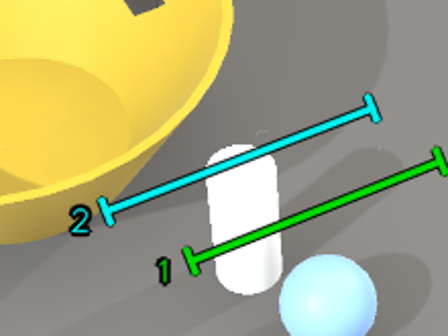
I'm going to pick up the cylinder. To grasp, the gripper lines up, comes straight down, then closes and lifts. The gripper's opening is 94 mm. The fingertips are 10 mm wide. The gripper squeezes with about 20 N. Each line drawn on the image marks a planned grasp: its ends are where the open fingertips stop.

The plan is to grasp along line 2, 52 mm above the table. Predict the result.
The fingers miss it, and close on air.
